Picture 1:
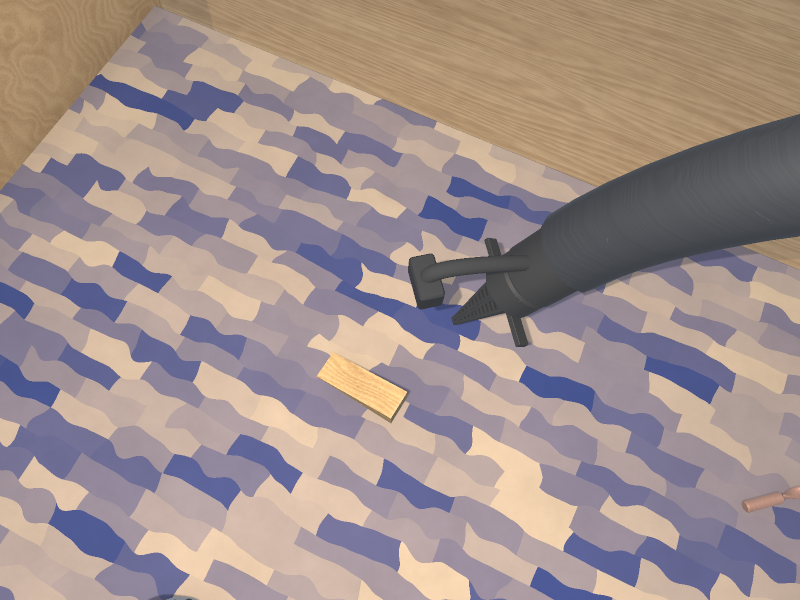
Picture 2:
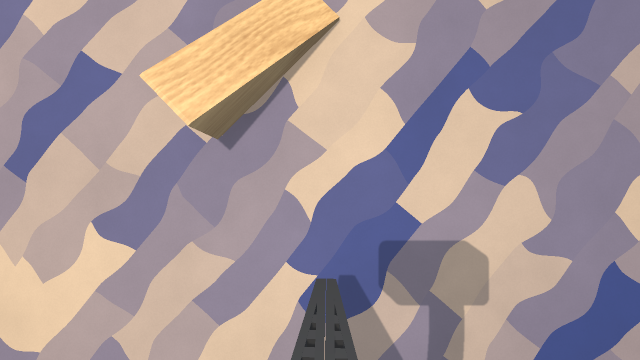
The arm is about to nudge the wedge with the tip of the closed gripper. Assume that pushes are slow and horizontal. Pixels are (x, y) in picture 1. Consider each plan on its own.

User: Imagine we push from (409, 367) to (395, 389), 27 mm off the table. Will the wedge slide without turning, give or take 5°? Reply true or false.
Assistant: false

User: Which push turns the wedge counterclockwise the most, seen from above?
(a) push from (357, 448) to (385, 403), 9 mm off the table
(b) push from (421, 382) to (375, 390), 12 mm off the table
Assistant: (a)

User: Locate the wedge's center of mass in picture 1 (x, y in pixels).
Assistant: (371, 391)

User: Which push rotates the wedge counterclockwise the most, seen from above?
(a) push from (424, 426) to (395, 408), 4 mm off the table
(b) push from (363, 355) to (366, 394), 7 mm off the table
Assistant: (b)

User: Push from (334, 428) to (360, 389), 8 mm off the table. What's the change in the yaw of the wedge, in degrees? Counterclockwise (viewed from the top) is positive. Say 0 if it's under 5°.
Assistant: -29

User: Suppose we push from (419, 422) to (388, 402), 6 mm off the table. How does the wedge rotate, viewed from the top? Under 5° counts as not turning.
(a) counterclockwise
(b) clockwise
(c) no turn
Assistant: c

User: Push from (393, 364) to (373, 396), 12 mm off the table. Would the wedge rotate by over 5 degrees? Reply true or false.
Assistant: true

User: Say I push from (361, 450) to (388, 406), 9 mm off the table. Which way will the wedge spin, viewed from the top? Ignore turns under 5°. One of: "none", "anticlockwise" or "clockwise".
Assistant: anticlockwise

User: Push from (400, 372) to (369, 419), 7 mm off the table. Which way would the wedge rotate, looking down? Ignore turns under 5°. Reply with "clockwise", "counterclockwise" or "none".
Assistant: clockwise

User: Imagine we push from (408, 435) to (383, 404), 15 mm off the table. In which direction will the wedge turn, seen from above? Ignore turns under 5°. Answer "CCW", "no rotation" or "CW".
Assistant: no rotation

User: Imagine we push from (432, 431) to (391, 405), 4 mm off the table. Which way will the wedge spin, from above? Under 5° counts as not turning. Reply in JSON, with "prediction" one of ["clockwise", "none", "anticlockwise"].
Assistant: {"prediction": "none"}

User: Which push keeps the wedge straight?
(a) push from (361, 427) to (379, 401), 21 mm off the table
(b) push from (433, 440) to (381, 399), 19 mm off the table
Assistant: (b)
